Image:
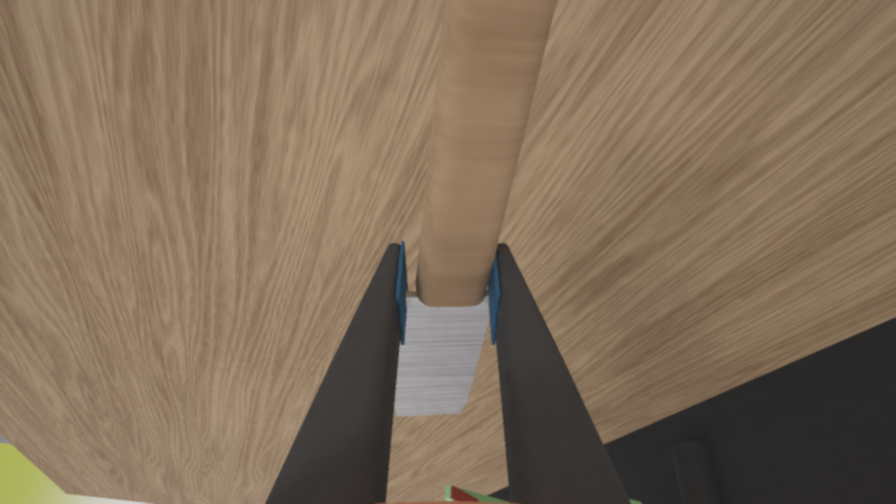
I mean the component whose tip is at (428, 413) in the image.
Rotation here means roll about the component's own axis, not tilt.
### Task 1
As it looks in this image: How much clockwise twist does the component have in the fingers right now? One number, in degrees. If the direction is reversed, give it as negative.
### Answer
-7

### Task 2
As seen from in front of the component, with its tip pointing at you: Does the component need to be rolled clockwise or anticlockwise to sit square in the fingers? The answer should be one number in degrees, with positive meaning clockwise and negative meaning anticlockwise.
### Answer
-7

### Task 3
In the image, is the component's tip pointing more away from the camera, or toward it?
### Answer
Away

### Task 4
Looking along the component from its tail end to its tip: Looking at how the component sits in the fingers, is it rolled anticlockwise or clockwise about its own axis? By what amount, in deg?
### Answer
Anticlockwise, 7°

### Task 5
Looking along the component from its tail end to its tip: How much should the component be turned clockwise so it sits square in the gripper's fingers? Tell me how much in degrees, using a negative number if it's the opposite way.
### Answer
7
